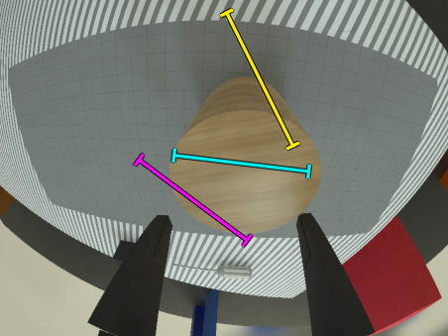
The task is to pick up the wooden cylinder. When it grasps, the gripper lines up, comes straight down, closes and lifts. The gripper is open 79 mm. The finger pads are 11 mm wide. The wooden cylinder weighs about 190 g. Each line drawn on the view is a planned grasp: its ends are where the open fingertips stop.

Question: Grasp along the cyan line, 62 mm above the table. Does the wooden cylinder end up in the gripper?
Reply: Yes
